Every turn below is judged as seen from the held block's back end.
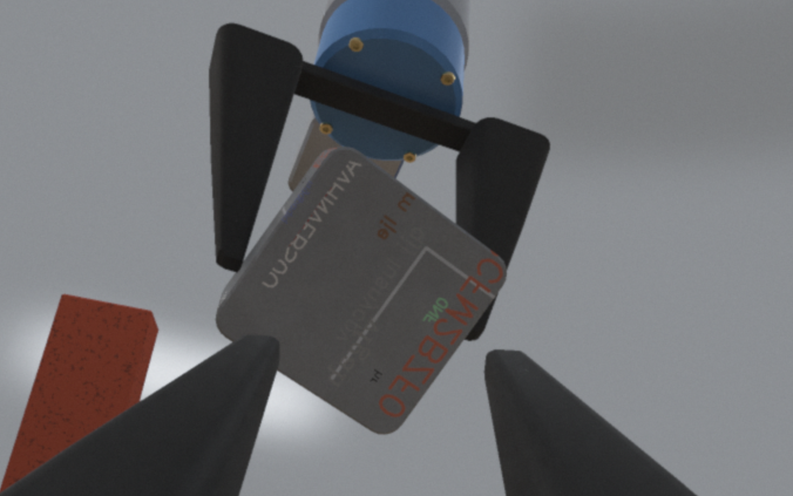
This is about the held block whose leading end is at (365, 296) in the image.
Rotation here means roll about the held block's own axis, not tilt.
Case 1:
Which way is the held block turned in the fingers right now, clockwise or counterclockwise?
counterclockwise

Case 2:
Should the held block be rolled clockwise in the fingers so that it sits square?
yes
